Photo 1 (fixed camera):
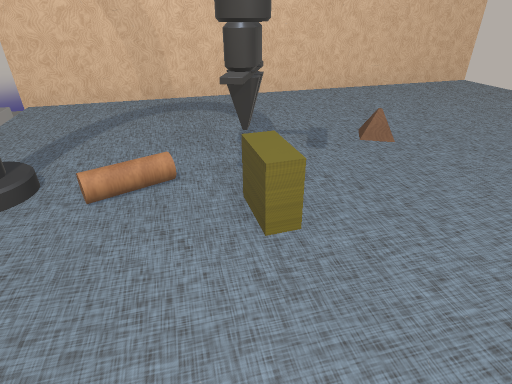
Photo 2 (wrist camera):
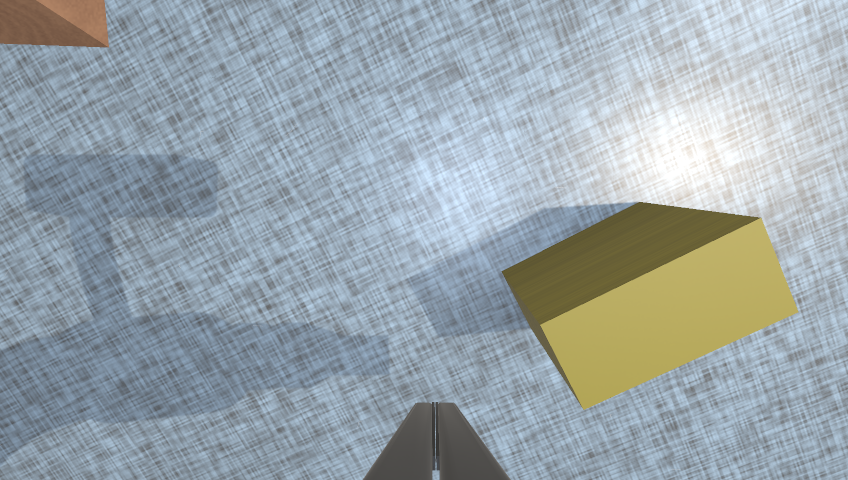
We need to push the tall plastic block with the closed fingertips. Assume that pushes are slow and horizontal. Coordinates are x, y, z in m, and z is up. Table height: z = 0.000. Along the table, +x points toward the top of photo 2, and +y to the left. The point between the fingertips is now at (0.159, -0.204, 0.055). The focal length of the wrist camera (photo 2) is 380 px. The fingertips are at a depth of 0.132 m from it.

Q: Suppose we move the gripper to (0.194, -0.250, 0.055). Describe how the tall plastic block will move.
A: It slides, and turns clockwise by about 10° (seen from above).
